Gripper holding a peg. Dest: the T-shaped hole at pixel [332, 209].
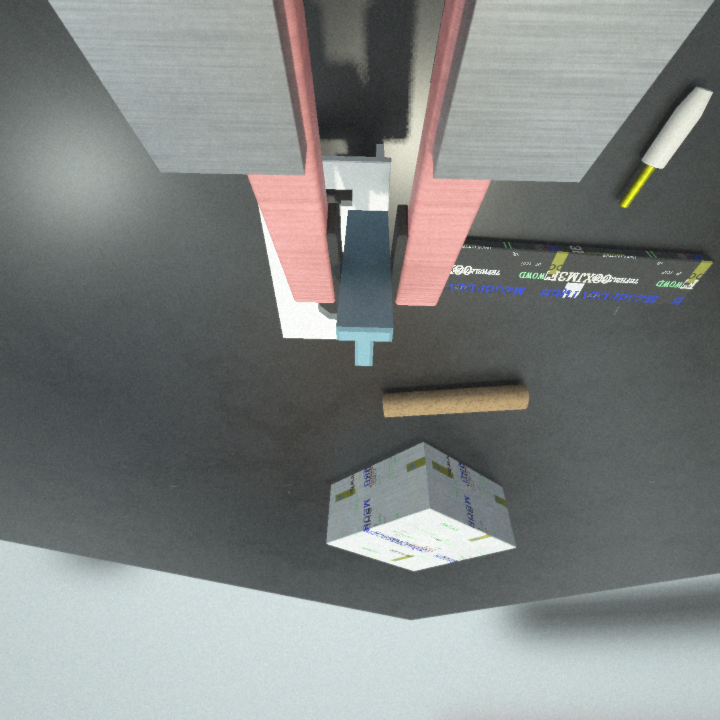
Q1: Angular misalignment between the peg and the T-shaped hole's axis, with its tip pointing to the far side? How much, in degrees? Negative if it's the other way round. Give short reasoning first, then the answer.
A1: If it were straight, the peg would be seen about 29° from end-on
It's seen about 29° from end-on
Its tail end leans 29 - 29 = 0°
=> 0
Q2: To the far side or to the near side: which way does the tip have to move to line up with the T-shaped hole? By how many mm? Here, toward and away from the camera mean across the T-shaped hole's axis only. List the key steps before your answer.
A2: Tip at x=367, y=227, T-shaped hole at x=332, y=209
Gap along the axis ≈ 14.2 mm
Pushed straight in, it lands at x=367, y=208
Its miss has a component of 4.9 px to the near side
Scale that way ≈ 2.53 px/mm
Offset = 4.9 / 2.53 = 1.9 mm
=> 1.9 mm to the far side
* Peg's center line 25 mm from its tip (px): x=366, y=268
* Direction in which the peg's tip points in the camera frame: [0.03, -0.74, 0.67]
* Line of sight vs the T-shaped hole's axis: 27 deg
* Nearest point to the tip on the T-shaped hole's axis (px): x=329, y=228
